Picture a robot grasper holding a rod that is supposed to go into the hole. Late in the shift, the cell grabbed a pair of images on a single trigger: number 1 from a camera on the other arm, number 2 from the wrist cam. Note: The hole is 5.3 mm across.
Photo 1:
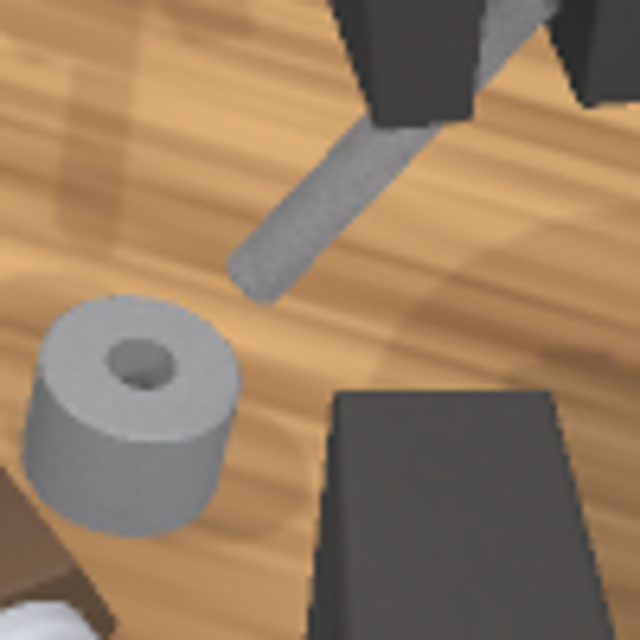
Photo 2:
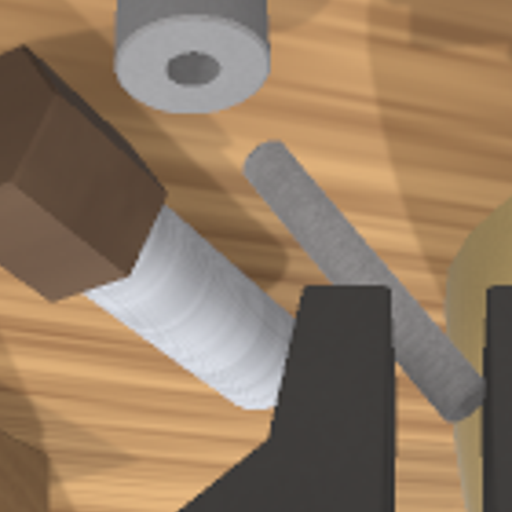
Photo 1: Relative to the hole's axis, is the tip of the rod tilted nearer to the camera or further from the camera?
Nearer

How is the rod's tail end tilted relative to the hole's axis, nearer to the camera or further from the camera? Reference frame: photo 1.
Further

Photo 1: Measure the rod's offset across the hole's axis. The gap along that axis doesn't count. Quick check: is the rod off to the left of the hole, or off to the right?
It's off to the right.

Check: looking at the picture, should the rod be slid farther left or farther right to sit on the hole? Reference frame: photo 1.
Farther left

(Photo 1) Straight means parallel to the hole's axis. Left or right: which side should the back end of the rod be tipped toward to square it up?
Left

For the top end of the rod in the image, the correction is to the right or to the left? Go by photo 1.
left
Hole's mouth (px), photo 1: (141, 363)
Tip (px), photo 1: (248, 282)
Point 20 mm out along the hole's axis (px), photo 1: (186, 162)
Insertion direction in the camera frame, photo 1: [-0.15, 0.76, 0.63]
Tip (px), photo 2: (262, 157)
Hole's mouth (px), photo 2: (193, 69)
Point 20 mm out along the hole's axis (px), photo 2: (199, 248)
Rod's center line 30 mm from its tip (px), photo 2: (458, 393)
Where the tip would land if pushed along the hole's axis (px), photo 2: (256, 74)
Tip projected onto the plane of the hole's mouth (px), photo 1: (225, 378)
